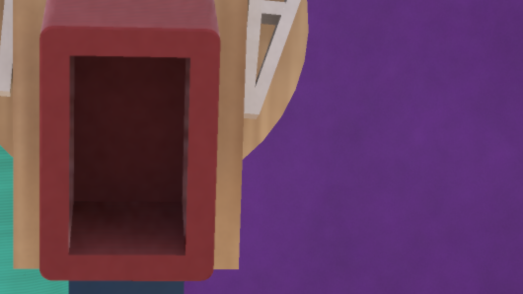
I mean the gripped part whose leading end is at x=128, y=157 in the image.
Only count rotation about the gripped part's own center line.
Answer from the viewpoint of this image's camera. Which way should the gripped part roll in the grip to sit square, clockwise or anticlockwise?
clockwise
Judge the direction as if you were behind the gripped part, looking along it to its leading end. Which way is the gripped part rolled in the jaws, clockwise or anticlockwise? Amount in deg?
clockwise, 5 degrees
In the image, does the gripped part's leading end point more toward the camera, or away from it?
toward
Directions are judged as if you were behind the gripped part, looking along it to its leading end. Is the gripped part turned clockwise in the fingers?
yes
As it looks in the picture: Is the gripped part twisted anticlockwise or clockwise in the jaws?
anticlockwise
